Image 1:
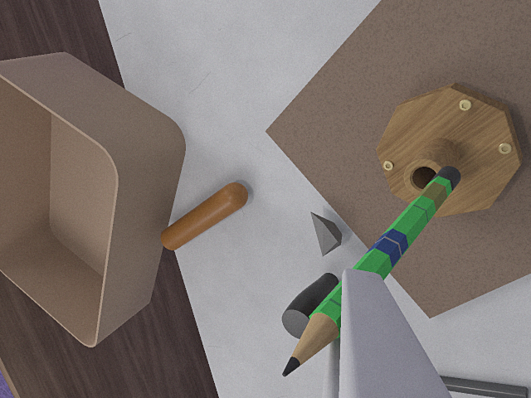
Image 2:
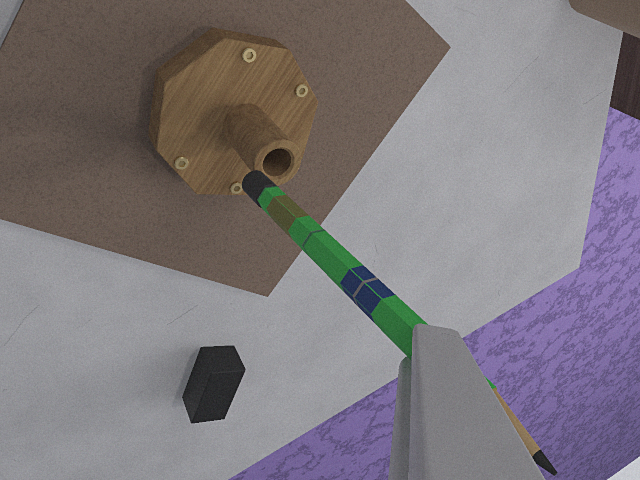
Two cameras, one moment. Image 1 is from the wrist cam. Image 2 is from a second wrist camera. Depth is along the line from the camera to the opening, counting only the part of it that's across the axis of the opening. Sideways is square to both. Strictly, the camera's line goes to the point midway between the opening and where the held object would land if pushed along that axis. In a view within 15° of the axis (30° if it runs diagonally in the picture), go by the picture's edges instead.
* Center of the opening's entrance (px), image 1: (424, 179)
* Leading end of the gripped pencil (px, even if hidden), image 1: (450, 175)
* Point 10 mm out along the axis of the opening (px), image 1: (419, 186)
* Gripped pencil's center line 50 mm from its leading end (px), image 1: (414, 217)
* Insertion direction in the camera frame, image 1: [0.51, -0.38, 0.77]
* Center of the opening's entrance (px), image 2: (278, 163)
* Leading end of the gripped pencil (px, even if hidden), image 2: (252, 181)
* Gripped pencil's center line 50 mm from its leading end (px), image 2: (318, 244)
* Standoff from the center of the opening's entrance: 1 mm
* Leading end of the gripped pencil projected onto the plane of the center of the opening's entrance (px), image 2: (252, 180)
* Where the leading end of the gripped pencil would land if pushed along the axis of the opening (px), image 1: (450, 175)

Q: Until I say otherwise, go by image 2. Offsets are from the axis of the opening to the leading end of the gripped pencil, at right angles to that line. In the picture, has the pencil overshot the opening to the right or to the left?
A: It has overshot to the left.

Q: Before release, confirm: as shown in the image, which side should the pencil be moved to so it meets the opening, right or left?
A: Right

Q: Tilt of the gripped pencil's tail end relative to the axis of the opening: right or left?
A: Right

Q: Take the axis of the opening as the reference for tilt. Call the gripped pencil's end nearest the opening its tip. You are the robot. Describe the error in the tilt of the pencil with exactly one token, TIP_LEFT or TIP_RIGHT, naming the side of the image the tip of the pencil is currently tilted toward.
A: TIP_LEFT

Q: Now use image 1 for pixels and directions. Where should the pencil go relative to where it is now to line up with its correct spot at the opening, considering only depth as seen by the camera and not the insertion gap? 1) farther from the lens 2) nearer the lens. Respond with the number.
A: 1
